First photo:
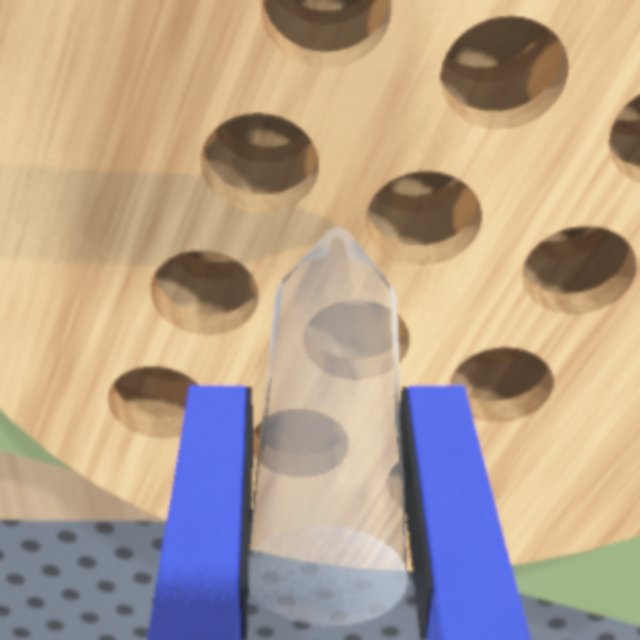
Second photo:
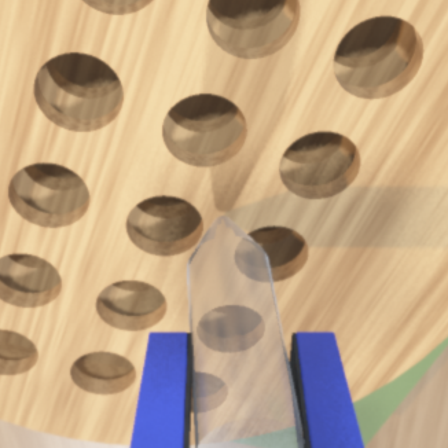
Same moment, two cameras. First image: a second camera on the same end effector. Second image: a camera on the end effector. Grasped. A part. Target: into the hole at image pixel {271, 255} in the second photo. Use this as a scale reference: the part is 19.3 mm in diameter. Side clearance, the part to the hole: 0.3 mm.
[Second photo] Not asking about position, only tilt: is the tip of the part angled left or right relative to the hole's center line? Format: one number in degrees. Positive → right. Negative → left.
-2

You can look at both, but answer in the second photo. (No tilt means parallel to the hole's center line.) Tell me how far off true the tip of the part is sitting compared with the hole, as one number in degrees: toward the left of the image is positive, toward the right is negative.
2°

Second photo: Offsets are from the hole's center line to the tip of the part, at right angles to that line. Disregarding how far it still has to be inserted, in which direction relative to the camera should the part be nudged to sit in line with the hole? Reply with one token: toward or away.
away

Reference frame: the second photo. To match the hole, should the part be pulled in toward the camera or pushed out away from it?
Pushed out

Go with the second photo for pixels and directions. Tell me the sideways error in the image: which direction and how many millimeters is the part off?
Left, 11.7 mm

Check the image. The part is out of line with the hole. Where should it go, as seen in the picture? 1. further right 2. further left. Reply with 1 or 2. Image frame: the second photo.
1

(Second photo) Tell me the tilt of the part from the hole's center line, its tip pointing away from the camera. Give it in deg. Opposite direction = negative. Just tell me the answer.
1
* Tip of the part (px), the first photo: [337, 238]
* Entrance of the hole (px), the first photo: [259, 164]
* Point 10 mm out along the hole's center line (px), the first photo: [256, 198]
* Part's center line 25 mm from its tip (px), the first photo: [334, 338]
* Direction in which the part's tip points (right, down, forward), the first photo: [0.06, -0.56, 0.82]
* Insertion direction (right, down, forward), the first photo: [0.04, -0.55, 0.83]
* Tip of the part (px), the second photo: [222, 223]
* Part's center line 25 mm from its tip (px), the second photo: [230, 290]
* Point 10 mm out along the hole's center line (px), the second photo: [275, 280]
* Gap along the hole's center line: 2.5 mm
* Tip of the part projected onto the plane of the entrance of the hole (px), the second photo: [221, 217]
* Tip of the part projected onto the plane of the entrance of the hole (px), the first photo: [337, 229]

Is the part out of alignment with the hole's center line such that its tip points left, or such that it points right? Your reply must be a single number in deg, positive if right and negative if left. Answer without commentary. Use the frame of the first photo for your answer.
1
